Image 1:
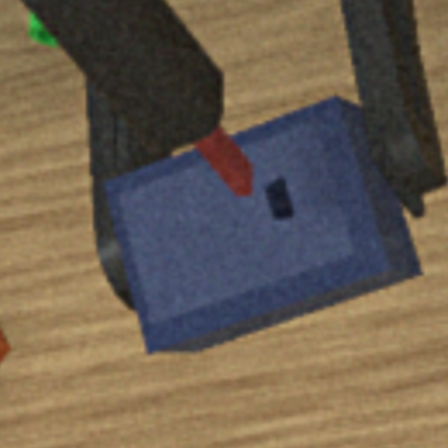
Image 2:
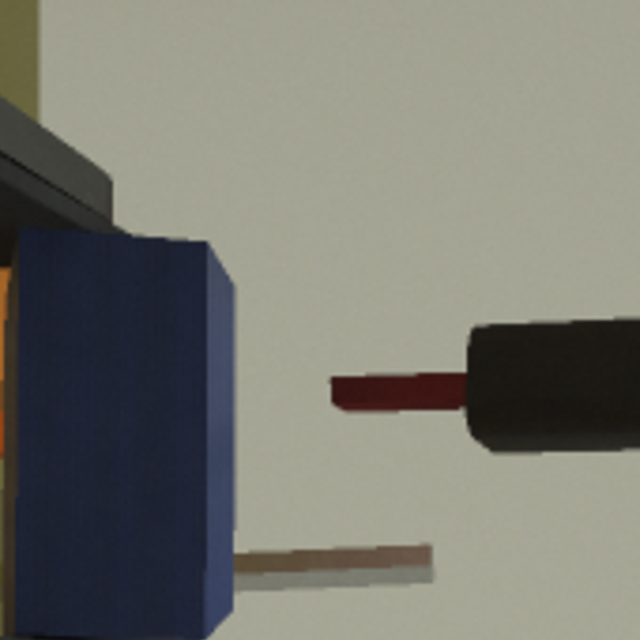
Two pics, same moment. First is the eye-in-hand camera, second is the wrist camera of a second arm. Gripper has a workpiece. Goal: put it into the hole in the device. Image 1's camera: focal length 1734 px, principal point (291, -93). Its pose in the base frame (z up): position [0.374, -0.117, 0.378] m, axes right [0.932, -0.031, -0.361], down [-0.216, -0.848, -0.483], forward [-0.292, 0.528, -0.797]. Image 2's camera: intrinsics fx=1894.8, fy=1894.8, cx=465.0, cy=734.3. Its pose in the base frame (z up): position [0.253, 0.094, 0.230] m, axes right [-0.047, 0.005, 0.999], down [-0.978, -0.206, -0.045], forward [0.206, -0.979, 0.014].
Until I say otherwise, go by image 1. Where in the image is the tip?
(245, 182)
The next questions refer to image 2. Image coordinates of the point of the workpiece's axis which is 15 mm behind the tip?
(521, 389)
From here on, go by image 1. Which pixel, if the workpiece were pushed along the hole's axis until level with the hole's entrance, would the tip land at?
(276, 190)
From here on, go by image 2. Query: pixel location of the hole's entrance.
(220, 391)
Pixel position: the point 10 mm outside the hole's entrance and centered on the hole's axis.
(345, 399)
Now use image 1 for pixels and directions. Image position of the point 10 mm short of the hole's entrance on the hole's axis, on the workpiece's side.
(245, 192)
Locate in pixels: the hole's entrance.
(278, 199)
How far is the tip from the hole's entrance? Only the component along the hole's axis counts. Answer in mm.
9 mm
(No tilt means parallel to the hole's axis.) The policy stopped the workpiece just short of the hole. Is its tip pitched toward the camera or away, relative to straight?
Its tip is pitched toward the camera.
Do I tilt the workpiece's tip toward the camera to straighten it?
No.
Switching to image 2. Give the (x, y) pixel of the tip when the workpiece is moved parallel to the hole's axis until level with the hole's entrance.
(222, 388)
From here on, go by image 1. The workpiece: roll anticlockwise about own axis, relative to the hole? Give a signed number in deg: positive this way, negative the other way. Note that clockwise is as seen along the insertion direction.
-1
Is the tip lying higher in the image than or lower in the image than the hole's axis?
Higher
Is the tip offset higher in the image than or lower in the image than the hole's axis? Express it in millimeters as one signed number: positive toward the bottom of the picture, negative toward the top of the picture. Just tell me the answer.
-1
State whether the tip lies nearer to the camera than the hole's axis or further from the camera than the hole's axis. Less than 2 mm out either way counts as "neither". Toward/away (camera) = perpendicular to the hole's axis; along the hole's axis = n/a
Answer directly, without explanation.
neither
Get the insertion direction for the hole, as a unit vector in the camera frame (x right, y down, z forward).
[0.34, 0.23, 0.91]
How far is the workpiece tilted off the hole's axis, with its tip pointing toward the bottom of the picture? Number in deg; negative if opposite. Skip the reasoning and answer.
27
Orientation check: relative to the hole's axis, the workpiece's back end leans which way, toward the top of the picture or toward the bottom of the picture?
Up
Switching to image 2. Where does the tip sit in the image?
(339, 395)
